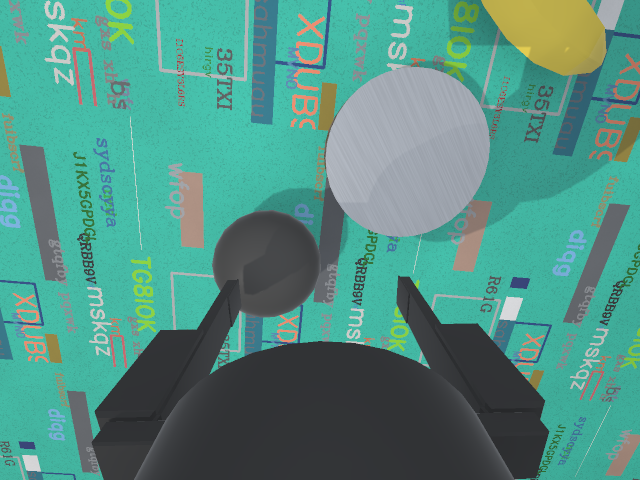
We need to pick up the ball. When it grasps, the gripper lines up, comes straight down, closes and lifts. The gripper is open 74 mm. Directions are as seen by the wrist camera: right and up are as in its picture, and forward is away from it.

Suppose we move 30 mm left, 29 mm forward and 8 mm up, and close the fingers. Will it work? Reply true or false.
true

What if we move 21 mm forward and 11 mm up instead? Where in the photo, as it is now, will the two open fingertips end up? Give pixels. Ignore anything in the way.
(250, 265) and (387, 262)

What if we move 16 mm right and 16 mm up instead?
(274, 258) and (431, 254)

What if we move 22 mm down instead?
(240, 339) and (397, 335)

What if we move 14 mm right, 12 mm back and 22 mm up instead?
(265, 246) and (436, 243)

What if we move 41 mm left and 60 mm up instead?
(152, 165) and (309, 163)

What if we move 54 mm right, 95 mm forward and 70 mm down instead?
(341, 361) and (436, 359)

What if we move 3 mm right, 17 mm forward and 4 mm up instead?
(254, 280) and (394, 277)
